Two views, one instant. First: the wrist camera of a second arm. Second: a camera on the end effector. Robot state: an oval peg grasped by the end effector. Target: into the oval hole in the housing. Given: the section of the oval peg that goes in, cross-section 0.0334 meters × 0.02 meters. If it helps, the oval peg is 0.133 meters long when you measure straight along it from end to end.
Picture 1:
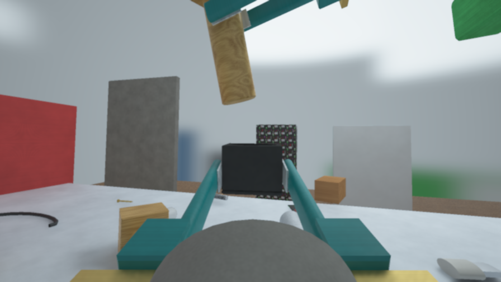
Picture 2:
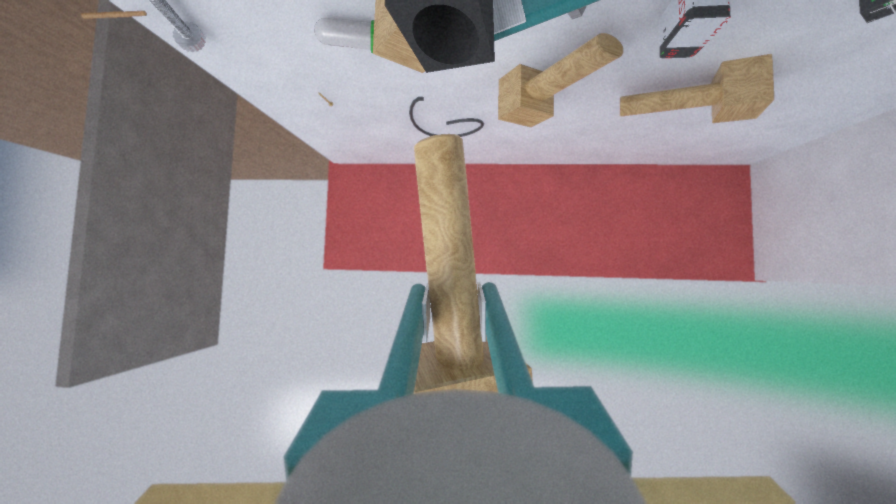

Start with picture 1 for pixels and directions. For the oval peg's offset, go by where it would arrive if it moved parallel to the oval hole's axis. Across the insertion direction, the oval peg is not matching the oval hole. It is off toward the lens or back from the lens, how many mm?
Back from the lens, 9.4 mm.

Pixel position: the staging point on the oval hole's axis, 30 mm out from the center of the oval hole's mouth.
(253,107)

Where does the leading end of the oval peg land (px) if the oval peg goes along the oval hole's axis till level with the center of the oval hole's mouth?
(238,143)

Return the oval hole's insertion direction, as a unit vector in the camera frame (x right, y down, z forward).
[-0.01, 1.00, 0.01]

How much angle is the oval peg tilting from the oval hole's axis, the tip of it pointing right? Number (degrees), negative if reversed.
11

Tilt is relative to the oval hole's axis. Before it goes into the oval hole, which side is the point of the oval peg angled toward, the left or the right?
It's angled toward the right.

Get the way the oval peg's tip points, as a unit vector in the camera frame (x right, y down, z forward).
[0.18, 0.98, 0.02]

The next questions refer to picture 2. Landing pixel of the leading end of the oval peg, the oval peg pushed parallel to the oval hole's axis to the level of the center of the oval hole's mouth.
(436,59)

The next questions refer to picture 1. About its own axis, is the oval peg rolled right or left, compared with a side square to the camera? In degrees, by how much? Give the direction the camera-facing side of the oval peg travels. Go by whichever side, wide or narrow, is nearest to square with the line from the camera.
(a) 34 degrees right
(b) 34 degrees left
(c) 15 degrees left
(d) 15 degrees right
b

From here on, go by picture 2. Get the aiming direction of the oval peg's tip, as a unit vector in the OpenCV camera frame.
[-0.10, -0.99, -0.08]

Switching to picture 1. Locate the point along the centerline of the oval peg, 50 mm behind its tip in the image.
(227,43)

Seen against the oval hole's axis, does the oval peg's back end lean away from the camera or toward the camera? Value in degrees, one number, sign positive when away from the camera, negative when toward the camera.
-1

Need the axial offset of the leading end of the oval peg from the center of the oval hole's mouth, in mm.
36.1 mm

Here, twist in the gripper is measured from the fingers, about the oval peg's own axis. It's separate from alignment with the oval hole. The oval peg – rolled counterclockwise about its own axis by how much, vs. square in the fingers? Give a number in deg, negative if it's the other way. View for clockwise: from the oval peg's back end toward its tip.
-14

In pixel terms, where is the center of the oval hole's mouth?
(253,144)

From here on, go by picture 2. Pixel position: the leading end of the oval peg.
(437,141)

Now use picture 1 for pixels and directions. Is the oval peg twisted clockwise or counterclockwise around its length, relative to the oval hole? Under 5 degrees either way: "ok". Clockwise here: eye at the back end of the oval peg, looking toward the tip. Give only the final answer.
clockwise

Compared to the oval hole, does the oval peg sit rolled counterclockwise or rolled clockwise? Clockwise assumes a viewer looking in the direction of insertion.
clockwise

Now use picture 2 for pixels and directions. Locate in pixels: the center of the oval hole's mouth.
(446,38)

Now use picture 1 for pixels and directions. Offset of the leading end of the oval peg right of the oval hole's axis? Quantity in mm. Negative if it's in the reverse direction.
-12.3

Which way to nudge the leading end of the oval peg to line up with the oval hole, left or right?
right

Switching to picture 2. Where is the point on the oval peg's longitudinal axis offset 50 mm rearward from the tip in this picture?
(449,259)

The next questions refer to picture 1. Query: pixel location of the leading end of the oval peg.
(238,101)
